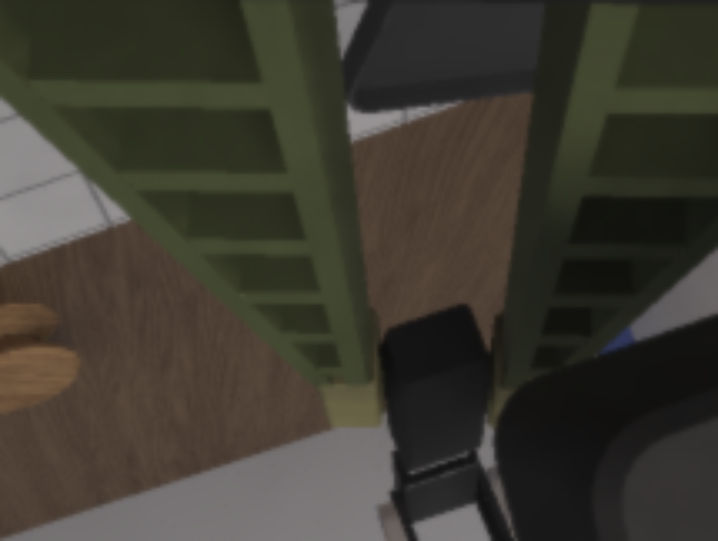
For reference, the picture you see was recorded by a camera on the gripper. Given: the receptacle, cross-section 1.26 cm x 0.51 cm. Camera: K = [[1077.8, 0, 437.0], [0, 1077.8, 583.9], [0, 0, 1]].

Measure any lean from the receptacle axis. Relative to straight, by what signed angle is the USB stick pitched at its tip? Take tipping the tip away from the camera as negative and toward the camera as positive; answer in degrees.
-4°
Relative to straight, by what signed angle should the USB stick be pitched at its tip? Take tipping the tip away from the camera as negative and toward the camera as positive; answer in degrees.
+4°
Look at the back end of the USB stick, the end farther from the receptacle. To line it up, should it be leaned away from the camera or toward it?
Away
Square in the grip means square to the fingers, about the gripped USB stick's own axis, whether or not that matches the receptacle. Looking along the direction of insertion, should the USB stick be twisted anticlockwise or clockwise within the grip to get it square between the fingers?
clockwise
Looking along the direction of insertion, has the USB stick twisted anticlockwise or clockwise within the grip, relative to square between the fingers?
anticlockwise
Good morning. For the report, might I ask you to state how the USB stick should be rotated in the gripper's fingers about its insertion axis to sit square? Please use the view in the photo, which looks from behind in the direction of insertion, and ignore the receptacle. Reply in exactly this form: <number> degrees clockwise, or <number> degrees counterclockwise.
20 degrees clockwise
